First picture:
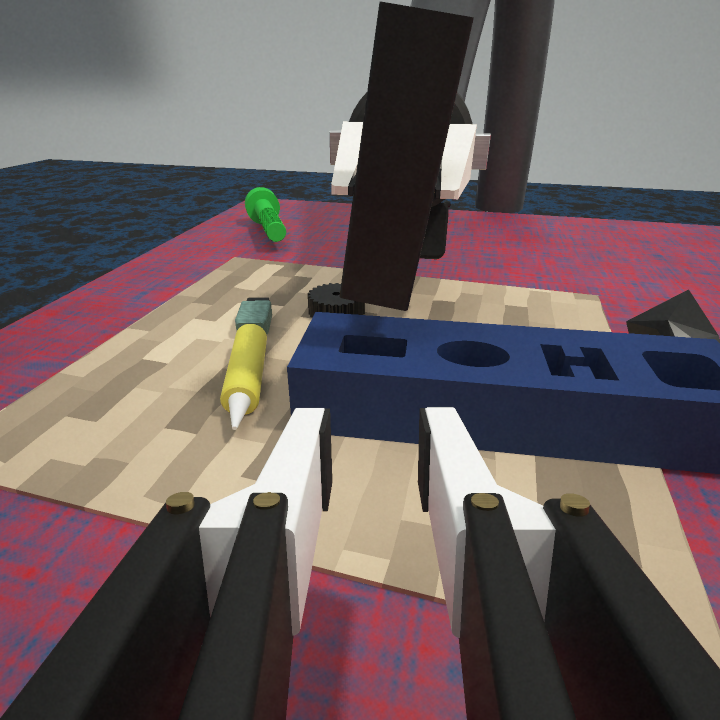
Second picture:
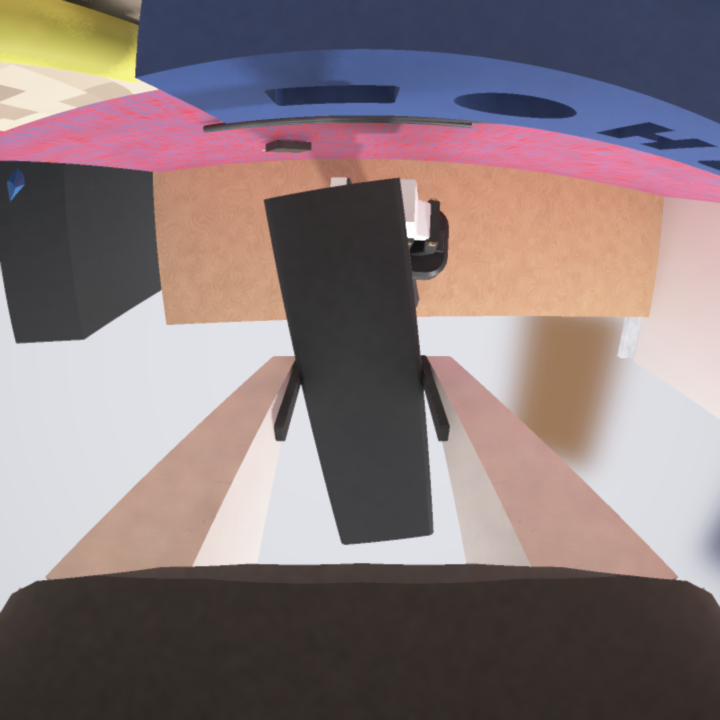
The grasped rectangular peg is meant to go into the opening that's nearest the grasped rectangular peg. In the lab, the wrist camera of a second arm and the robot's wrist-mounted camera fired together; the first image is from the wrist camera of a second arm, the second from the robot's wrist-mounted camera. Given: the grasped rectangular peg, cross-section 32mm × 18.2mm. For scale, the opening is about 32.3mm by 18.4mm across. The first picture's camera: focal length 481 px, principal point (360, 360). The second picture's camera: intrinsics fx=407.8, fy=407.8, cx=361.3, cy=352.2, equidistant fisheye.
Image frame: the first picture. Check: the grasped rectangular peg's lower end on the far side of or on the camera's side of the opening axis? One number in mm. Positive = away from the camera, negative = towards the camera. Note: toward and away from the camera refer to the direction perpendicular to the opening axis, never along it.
3.1

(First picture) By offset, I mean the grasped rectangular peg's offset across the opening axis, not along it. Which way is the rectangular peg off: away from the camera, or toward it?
away

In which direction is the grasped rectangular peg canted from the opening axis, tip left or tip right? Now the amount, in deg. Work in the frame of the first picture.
8.1° left

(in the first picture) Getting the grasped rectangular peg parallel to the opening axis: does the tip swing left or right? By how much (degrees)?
8.1° right

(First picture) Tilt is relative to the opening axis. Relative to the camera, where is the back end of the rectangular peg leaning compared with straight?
Toward the camera

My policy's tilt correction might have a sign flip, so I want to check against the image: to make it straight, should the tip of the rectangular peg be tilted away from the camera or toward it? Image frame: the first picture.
The tip should be tilted toward the camera.
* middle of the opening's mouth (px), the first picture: (373, 345)
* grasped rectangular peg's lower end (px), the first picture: (375, 296)
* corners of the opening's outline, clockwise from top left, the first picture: (344, 334), (407, 339), (405, 357), (337, 352)
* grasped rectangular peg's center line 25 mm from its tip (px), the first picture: (384, 245)
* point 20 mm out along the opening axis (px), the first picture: (374, 308)
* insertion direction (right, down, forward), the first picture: [-0.01, 0.86, 0.52]
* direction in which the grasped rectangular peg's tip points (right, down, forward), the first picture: [-0.15, 0.83, 0.54]
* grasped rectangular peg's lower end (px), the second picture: (332, 187)
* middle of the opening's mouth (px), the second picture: (333, 95)
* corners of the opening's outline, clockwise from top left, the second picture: (262, 90), (400, 85), (394, 103), (277, 106)
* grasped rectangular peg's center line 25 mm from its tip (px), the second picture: (348, 283)
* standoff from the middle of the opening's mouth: 24.9 mm
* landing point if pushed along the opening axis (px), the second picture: (332, 92)
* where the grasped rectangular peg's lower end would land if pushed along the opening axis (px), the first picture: (374, 342)

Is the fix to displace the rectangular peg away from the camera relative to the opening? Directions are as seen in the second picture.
Yes

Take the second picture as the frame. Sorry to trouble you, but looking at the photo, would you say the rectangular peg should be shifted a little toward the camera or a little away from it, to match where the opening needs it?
away

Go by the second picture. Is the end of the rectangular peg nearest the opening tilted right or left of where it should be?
left

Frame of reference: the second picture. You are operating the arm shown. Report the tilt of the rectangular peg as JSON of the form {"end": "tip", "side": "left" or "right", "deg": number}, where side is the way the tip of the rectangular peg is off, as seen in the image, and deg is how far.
{"end": "tip", "side": "left", "deg": 8.3}
